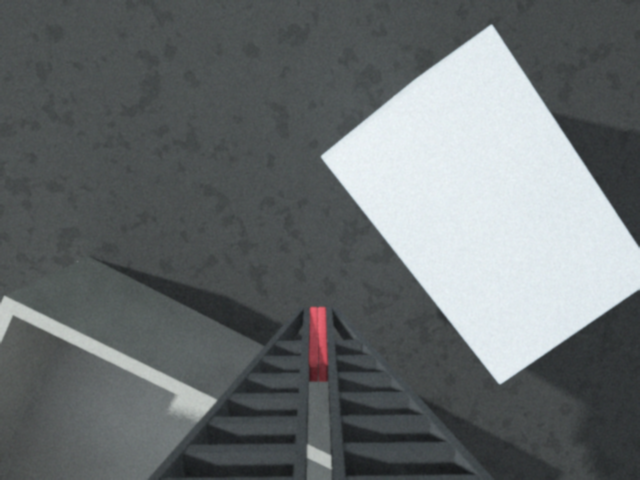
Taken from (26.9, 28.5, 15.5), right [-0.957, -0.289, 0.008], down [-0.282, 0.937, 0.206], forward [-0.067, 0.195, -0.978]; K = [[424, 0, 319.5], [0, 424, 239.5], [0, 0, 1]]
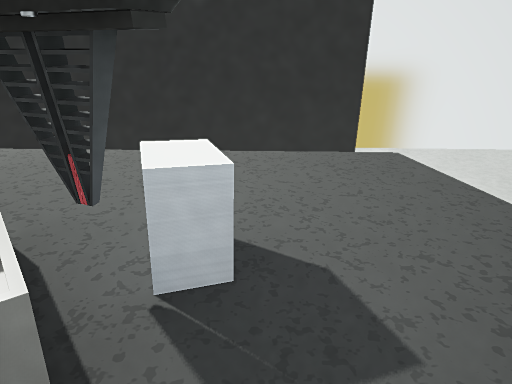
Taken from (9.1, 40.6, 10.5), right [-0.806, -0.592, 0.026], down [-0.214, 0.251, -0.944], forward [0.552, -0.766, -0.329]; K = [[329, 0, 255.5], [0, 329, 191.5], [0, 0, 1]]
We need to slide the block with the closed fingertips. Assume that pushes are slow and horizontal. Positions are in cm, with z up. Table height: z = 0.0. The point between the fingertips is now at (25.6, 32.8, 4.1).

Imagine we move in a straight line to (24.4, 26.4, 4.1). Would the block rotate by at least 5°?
Yes.

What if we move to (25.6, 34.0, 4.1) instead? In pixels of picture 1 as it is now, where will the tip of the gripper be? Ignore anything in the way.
(306, 351)
